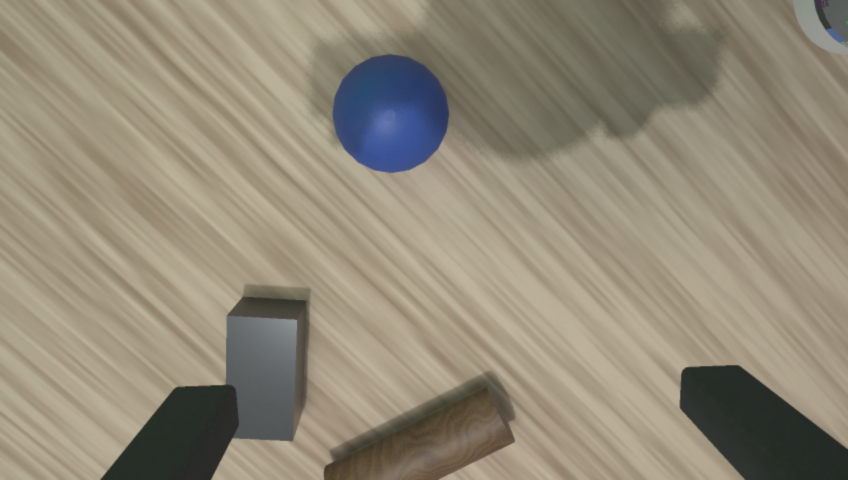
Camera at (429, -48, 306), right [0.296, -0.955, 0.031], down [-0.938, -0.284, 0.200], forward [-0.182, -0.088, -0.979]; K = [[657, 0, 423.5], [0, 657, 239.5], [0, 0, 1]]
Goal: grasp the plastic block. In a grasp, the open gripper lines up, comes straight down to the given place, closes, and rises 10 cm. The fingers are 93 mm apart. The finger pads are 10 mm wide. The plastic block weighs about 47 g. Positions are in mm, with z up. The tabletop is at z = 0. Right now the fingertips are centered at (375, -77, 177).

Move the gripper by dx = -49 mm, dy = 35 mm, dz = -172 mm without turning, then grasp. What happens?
It slips out as the fingers close.
